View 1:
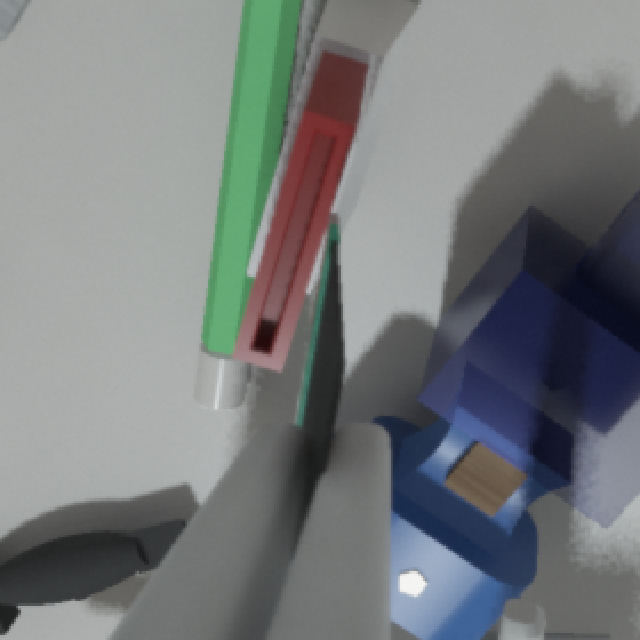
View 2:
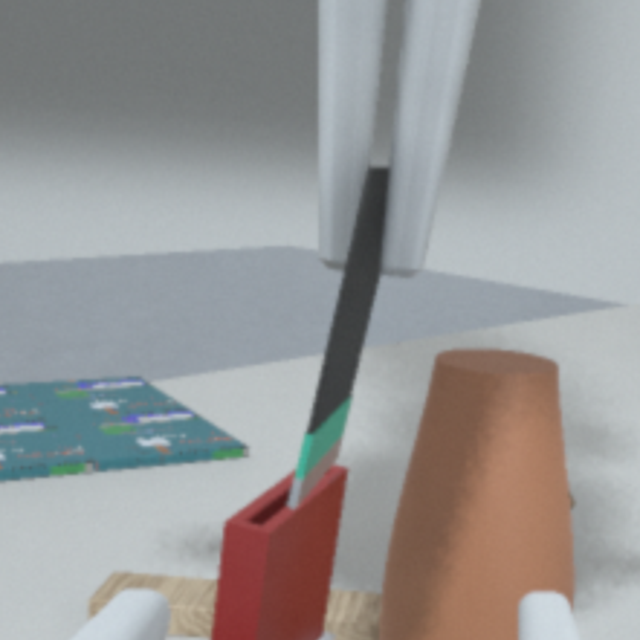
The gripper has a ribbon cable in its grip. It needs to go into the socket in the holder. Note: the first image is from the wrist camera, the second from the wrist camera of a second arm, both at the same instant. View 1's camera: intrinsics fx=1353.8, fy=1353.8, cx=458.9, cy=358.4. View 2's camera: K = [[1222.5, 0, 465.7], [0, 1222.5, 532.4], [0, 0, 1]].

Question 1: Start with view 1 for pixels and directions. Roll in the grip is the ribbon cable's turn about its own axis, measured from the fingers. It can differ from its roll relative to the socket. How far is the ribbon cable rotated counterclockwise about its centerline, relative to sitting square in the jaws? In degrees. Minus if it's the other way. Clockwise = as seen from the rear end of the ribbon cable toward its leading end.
-12
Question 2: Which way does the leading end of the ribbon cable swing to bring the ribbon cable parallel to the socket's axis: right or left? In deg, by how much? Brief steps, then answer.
Leading end at [315, 323]
30 mm back along its center line: [316, 437]
If it were straight, that would be at [291, 447]
The difference has a component of 22.4 px right
At about 10.0 px/mm, that's 22.4 / 10.0 = 2.2 mm
Its rear end leans asin(2.2 / 30) = 4° that way, so its leading end points left
So: right, 4°
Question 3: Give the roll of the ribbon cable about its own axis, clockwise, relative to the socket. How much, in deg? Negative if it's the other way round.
-7
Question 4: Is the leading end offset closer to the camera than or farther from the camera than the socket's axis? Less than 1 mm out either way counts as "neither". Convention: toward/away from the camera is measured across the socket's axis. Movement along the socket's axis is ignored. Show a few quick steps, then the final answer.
View 1: leading end at [315, 323], socket at [292, 246]
View 2: leading end at [314, 480], socket at [291, 492]
Let g be the gap along the axis, d the offset away from view 1's camera, and s the offset to the right in view 1
s ≈ 4.7 mm
In view 1 it looks 8.1 mm out along the axis: 0.38 g + 0.93 d - 0.04 s = 8.1
In view 2 it looks 2.0 mm out along the axis: 0.94 g - 0.33 d - 0.08 s = 2.0
Solving: g = 4.9 mm, d = 6.9 mm
So: farther
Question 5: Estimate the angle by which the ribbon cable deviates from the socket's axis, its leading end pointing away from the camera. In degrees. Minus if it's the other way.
+3
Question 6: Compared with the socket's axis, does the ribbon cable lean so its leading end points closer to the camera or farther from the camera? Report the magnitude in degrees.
farther, 3°
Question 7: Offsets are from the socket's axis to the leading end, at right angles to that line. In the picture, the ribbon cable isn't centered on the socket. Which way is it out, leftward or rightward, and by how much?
Rightward, 4.7 mm
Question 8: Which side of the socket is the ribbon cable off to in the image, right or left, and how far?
Right, 4.7 mm
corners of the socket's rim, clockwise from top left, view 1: [316, 132], [335, 138], [269, 353], [252, 348]
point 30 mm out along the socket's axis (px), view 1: [263, 354]
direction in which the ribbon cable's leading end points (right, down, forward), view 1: [-0.10, -0.40, 0.91]
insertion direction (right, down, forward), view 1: [-0.01, -0.44, 0.90]
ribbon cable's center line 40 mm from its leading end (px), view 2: [382, 193]
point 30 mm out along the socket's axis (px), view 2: [319, 289]
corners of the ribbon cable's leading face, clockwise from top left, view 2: [330, 456], [337, 458], [295, 509], [287, 506]
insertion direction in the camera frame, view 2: [-0.18, 0.92, 0.35]
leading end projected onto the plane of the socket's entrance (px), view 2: [309, 514]
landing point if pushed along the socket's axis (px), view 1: [318, 306]
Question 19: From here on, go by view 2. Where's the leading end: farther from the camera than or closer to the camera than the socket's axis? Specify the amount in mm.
closer, 7.9 mm
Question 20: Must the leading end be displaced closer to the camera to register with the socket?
no
